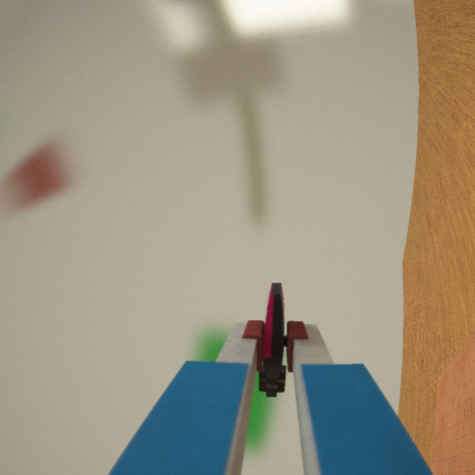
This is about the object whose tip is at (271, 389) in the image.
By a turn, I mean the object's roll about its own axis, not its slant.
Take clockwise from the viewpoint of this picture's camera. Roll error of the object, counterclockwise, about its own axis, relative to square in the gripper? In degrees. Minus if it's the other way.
-1
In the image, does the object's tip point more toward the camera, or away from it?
away
